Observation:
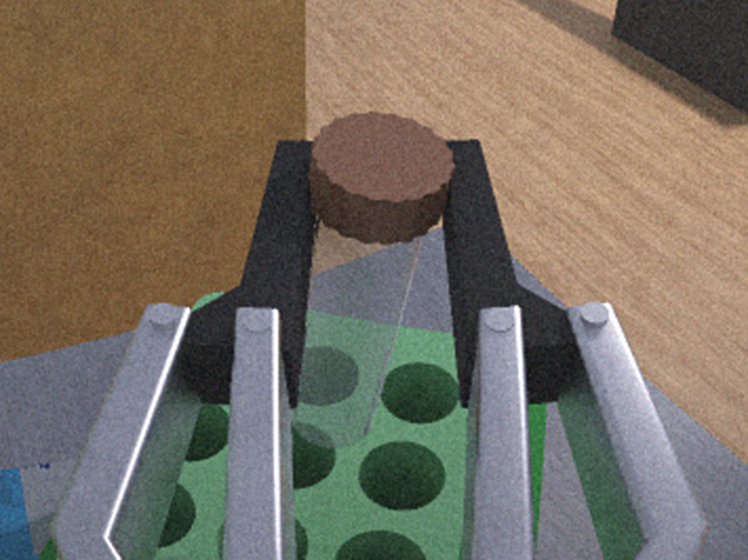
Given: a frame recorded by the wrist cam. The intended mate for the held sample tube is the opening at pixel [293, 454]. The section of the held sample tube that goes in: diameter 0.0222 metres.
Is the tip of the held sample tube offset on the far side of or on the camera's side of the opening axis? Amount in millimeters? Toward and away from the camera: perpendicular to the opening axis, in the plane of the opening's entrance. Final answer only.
6.0 mm to the camera's side

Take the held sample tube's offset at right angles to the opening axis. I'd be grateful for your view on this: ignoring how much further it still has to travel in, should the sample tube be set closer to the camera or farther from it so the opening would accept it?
farther

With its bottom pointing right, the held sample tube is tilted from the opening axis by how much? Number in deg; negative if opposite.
-6

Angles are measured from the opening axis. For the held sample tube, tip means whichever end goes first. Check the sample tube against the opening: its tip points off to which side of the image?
Left

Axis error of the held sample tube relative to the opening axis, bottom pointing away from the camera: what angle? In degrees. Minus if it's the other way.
1

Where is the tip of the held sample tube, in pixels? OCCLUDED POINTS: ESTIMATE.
[331, 416]

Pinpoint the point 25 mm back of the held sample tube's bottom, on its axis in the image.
[341, 368]

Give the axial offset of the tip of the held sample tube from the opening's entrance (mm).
32.2

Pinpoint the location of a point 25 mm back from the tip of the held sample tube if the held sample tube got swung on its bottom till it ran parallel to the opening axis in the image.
[331, 366]

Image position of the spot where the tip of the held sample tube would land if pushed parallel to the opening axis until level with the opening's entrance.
[332, 469]
